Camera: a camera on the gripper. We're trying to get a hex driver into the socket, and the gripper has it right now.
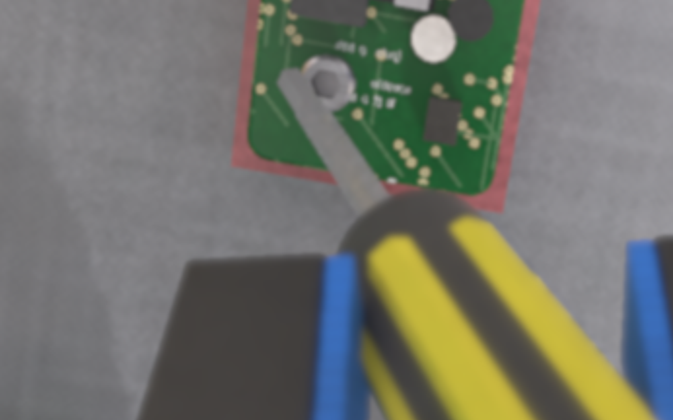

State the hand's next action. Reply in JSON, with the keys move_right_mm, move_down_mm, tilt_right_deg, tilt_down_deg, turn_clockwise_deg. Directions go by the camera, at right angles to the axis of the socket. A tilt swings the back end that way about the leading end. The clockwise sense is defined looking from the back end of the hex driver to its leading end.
{"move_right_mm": 2.9, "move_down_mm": 0.9, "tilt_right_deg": -16, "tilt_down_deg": -12, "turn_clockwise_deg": 13}
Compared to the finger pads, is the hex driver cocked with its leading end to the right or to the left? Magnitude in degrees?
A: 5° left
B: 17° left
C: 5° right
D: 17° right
B
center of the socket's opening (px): [325, 84]
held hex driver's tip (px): [291, 81]
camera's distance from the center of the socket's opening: 14.8 cm
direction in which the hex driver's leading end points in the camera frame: [-0.32, -0.53, 0.79]
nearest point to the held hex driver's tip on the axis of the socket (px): [319, 89]
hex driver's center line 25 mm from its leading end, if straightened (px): [257, 102]
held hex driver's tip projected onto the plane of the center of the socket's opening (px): [299, 76]
